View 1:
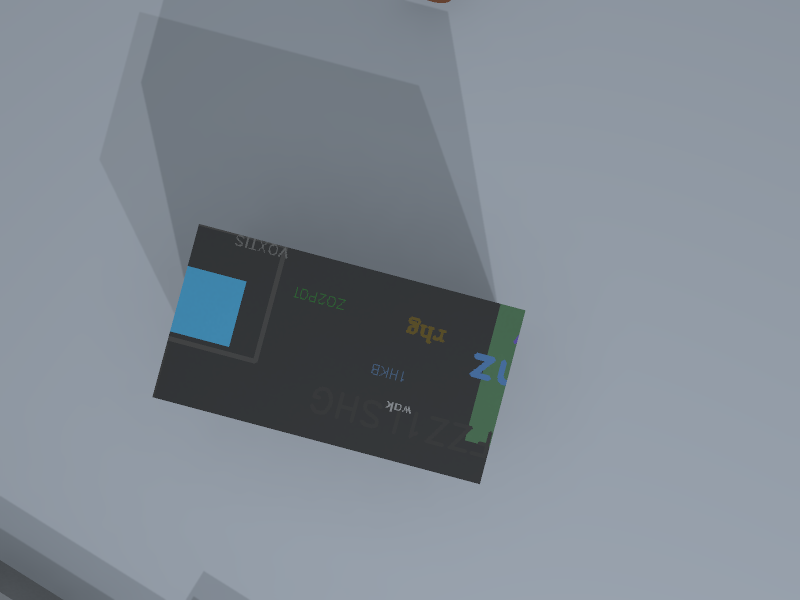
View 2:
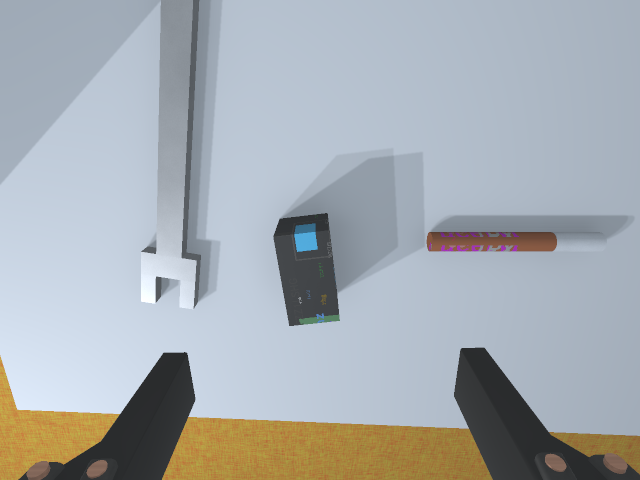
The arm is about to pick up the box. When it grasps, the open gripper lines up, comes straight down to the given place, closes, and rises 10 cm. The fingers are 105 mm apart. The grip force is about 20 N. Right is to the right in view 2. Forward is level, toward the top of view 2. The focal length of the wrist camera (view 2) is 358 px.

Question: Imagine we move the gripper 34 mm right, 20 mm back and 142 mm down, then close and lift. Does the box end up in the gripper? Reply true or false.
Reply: false
